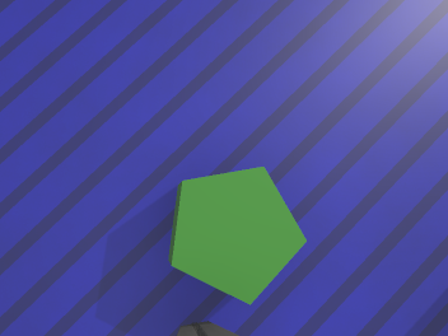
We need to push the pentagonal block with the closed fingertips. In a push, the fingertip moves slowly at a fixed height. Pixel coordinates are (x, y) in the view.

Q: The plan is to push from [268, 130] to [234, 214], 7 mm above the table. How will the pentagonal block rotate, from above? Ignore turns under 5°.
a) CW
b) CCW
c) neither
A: c
